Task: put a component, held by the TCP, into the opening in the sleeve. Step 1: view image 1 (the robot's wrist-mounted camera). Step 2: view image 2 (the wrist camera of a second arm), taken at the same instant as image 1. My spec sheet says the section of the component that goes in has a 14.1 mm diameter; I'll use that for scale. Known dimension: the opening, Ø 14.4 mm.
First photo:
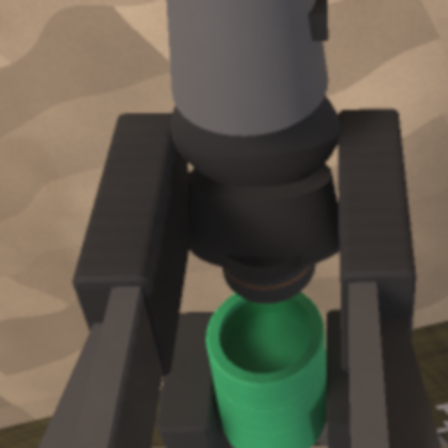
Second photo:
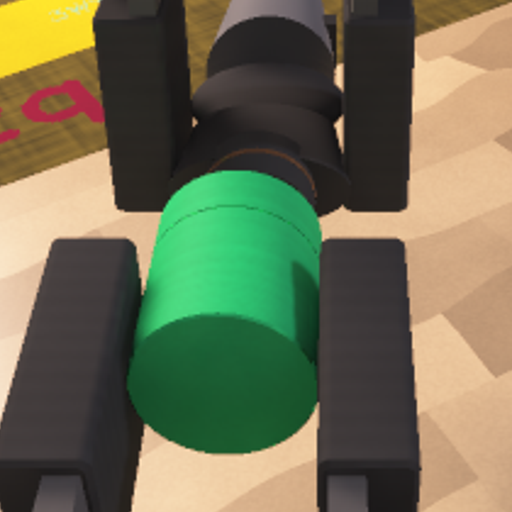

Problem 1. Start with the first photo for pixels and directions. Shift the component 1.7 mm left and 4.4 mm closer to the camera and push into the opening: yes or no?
Yes. It's already straight, so go ahead.
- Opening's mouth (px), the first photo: (265, 331)
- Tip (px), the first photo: (269, 266)
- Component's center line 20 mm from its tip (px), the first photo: (260, 174)
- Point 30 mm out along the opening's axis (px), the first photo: (249, 199)
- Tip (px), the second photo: (256, 218)
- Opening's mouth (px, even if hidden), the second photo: (240, 236)
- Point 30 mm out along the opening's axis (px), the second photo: (255, 102)
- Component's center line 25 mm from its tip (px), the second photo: (266, 114)
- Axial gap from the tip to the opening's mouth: 9.9 mm
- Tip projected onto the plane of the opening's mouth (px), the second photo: (251, 269)
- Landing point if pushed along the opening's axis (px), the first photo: (273, 305)
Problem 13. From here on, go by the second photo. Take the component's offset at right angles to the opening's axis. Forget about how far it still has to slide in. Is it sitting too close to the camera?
No
